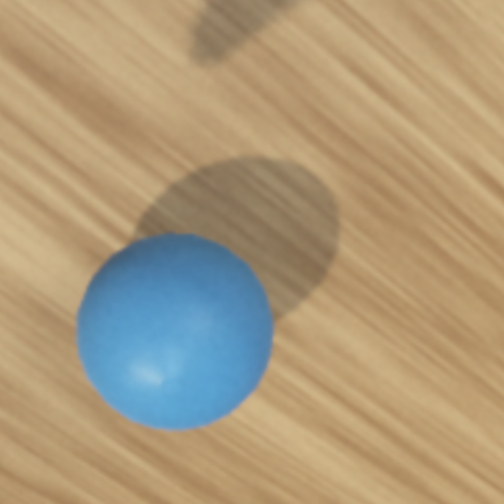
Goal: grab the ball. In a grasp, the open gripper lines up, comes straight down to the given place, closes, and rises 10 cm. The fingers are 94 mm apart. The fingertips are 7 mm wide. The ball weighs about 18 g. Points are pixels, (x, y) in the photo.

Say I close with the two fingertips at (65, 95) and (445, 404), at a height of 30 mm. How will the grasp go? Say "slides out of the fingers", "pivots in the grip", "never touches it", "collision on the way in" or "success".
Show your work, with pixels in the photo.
Way in: clear.
Between the pads: nothing. They close 7 mm to the side of it.
Answer: never touches it
